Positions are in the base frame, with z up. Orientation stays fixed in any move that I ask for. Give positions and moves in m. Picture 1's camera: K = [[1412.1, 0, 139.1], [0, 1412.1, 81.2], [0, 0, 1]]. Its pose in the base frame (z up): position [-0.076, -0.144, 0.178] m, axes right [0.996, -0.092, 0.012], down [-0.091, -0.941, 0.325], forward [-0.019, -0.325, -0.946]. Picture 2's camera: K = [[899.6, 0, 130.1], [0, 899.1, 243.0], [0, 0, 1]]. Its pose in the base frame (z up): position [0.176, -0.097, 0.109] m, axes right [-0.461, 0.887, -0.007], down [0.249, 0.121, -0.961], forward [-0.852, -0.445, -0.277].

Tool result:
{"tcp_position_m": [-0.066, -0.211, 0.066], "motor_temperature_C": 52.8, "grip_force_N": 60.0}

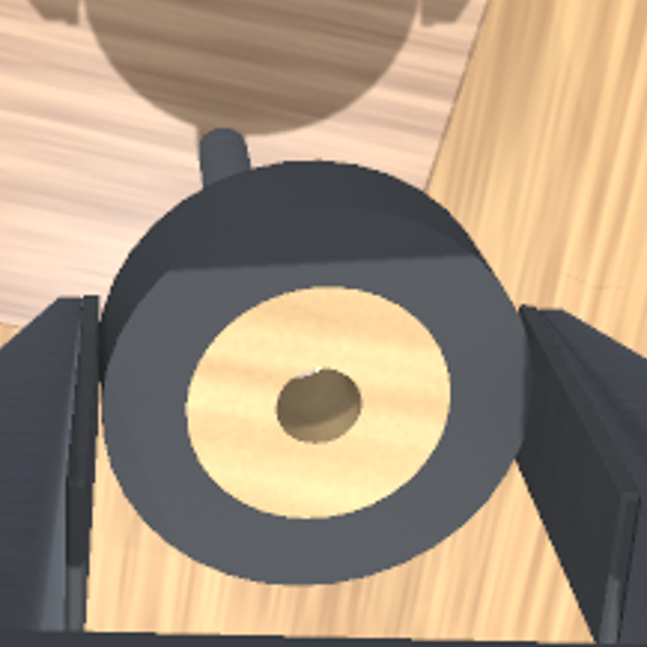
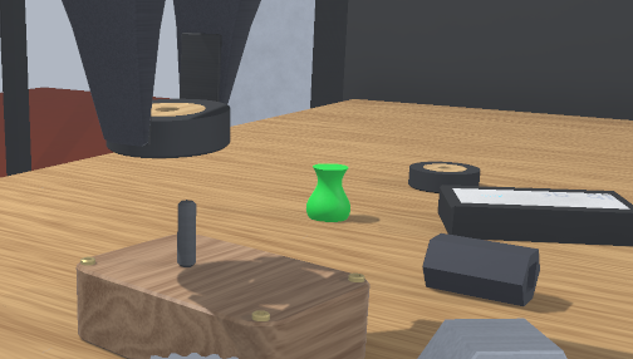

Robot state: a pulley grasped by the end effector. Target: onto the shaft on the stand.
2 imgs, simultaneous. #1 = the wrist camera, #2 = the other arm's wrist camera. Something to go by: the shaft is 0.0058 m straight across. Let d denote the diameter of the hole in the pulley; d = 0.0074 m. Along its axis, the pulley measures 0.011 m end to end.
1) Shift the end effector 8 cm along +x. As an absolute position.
[0.014, -0.211, 0.066]

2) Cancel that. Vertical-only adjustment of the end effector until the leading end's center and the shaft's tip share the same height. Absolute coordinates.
[-0.066, -0.211, 0.048]
